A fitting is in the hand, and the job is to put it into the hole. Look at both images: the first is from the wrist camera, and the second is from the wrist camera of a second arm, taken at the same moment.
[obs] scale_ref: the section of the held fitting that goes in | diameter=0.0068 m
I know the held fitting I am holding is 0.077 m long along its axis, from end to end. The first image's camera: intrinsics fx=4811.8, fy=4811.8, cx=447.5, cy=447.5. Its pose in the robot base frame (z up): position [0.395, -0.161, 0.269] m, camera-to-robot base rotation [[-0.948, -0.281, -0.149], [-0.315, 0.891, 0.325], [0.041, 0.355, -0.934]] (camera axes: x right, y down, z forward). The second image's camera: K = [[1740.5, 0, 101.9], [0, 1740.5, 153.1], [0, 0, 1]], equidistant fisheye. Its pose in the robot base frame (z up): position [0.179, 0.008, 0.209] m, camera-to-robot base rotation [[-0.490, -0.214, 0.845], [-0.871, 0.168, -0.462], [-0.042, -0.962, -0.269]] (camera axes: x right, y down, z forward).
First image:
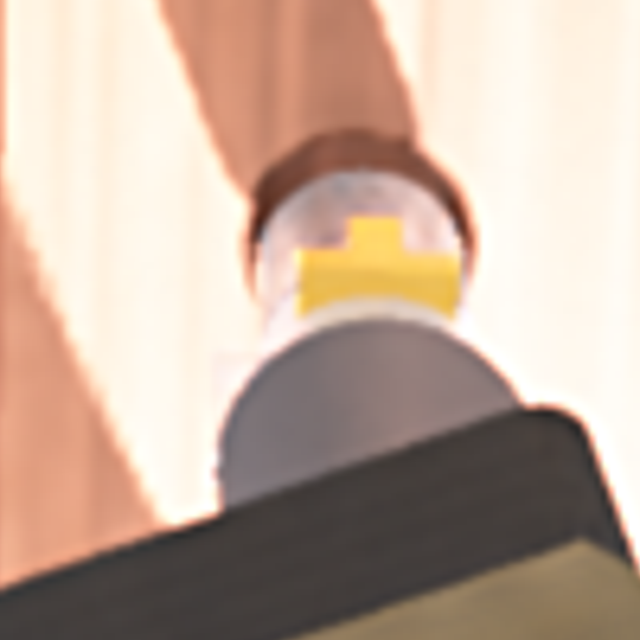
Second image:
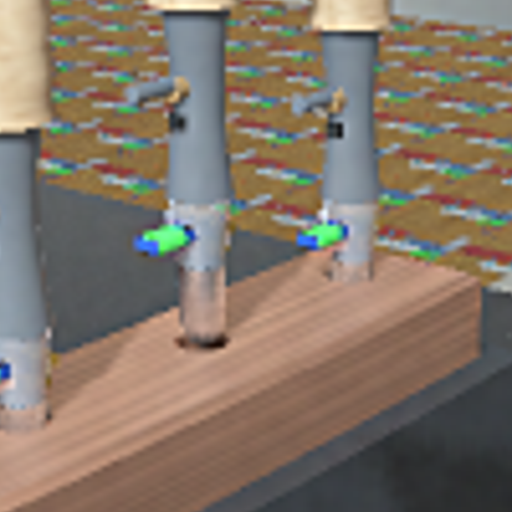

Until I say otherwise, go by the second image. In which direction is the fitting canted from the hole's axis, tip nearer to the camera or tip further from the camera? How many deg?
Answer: 0°
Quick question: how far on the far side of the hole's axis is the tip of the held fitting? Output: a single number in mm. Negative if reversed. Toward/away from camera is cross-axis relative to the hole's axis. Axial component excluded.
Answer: 0
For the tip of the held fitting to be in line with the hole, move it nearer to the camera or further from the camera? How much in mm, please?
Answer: 0 mm
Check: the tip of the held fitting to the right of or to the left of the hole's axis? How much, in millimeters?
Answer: 0 mm
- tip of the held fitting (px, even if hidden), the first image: (358, 242)
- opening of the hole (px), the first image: (358, 244)
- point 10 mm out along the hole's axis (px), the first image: (366, 344)
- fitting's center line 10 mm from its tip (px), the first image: (366, 341)
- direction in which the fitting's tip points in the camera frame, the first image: [-0.04, -0.35, 0.93]
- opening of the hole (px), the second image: (202, 340)
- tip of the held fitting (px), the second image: (203, 339)
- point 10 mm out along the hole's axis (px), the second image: (201, 274)
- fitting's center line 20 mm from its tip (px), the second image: (200, 205)
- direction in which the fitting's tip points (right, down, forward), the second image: [0.04, 0.96, 0.27]
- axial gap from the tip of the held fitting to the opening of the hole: 0 mm
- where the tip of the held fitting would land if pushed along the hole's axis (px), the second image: (203, 340)
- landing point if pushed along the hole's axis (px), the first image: (358, 240)
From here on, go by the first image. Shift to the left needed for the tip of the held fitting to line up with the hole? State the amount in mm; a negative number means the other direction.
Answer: 0
